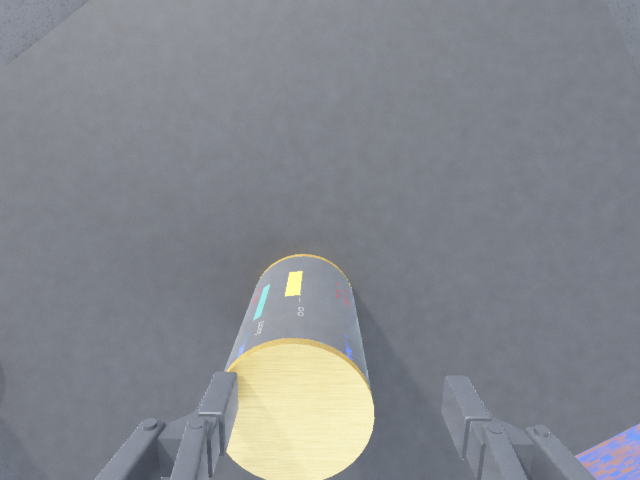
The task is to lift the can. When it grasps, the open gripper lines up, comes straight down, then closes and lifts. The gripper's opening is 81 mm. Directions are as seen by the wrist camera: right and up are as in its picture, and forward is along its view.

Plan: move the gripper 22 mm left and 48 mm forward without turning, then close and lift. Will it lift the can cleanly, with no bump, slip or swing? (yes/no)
yes

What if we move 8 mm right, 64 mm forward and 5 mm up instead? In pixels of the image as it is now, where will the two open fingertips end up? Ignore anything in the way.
[274, 342] and [426, 345]

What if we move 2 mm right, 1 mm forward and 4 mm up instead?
[243, 381] and [447, 384]

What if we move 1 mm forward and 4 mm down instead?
[238, 401] and [442, 404]

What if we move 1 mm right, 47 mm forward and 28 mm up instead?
[257, 303] and [420, 306]

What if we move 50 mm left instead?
[111, 391] and [316, 394]

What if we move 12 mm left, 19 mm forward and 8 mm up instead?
[218, 359] and [403, 362]

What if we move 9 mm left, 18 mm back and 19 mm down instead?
[203, 461] and [429, 464]
